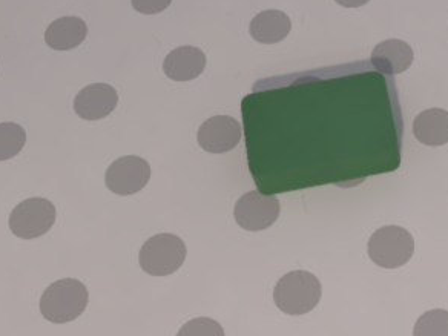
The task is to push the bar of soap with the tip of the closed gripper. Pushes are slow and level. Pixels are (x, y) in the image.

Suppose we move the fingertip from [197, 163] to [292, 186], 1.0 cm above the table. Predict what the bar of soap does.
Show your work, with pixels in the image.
In the image, it goes mostly right.
The center of mass is at [321, 132].
The push's line passes below the center of mass.
Pushing right, below the center of mass, turns it counterclockwise.
Answer: It slides, and turns counterclockwise by about 20° (seen from above).
